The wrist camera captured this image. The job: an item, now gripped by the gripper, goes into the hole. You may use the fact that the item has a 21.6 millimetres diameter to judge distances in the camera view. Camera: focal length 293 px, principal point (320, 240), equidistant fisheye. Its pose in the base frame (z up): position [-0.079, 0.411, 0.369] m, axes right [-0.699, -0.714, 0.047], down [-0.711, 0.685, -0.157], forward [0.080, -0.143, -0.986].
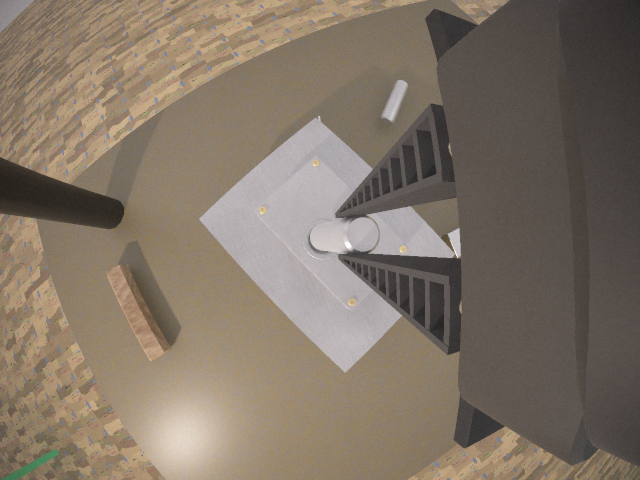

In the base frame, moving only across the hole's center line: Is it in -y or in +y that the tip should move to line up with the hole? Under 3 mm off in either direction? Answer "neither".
neither
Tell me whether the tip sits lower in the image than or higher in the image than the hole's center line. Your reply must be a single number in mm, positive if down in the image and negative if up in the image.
+0.2
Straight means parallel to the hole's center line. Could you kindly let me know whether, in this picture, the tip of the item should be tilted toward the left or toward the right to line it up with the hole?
The tip should be tilted toward the right.
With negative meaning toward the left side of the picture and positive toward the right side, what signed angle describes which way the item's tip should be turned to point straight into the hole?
+11°
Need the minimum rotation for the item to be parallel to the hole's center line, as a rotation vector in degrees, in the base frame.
[-2, 14, 0]
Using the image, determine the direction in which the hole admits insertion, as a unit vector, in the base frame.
[0.00, 0.00, -1.00]
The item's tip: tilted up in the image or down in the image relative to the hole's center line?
Up
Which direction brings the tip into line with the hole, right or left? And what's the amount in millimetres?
0.9 mm right
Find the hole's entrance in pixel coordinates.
(322, 239)
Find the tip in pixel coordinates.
(322, 237)
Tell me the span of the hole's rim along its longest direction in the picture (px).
29
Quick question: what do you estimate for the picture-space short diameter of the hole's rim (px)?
28
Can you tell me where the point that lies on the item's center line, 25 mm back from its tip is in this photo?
(331, 236)
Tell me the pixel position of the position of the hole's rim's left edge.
(308, 239)
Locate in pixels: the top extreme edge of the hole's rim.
(322, 225)
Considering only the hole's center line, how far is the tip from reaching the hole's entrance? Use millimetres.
Hard to tell when looking along the axis: roughly 4 to 30 mm. A look from the side would settle it.
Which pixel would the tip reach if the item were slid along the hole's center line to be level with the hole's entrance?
(321, 239)
